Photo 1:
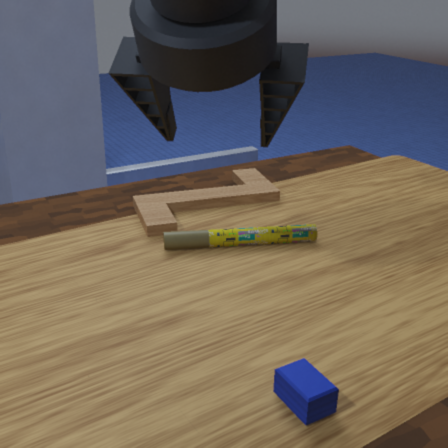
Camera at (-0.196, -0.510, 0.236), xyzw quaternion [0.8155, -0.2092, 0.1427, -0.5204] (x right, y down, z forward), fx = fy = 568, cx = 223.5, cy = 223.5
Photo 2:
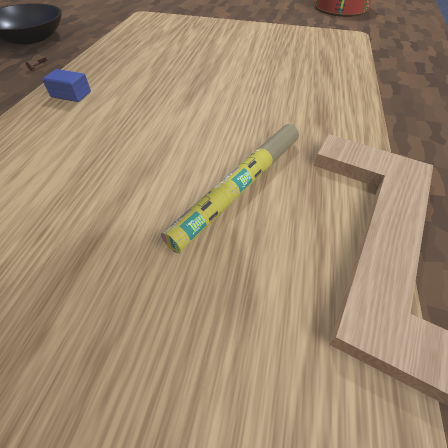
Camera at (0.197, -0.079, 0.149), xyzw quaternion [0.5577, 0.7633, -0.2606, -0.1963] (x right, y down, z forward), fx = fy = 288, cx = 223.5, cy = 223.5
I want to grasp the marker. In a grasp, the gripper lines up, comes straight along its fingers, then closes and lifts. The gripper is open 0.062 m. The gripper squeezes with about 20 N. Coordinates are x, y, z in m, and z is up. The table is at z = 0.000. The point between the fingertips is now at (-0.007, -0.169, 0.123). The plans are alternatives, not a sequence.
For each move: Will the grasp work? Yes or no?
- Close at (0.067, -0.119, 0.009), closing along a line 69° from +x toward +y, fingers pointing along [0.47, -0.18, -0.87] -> Yes
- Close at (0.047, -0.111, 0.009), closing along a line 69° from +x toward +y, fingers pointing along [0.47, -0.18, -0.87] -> Yes
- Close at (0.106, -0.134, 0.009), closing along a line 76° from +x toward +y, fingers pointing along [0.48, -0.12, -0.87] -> Yes
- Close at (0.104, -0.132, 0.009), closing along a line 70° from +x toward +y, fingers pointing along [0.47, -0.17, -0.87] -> Yes
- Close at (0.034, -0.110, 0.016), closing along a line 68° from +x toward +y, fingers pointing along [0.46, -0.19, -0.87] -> No
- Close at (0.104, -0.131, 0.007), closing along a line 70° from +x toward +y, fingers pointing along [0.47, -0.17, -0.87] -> Yes
